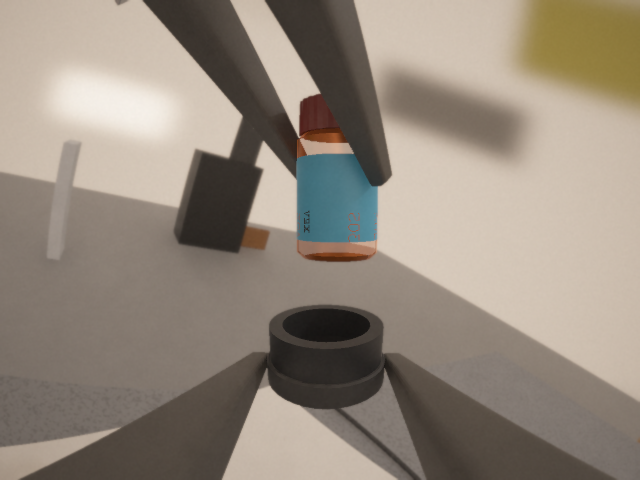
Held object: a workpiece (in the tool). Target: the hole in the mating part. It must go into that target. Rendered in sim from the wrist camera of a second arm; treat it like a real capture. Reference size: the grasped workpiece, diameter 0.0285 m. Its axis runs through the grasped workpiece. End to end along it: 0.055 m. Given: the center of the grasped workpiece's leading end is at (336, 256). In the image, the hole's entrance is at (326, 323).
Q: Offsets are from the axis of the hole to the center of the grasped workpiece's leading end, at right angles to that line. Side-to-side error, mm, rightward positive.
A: 4 mm
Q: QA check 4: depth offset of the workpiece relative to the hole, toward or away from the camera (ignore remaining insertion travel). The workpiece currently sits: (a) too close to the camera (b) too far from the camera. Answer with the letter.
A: a
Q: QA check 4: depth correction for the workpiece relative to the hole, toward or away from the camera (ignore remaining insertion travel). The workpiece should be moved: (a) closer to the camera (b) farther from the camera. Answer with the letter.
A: b
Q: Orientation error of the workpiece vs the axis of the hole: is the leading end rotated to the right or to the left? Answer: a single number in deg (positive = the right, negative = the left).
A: 0
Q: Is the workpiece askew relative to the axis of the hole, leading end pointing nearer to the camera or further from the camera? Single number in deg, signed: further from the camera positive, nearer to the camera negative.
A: -3
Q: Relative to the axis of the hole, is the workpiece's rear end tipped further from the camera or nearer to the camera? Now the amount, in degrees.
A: Further, 3°
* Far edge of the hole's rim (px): (327, 308)
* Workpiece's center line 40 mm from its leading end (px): (337, 144)
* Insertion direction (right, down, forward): [0.00, 0.99, 0.15]
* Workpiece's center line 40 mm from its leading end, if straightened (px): (337, 143)
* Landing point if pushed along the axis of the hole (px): (335, 325)
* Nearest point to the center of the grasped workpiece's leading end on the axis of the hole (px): (326, 255)
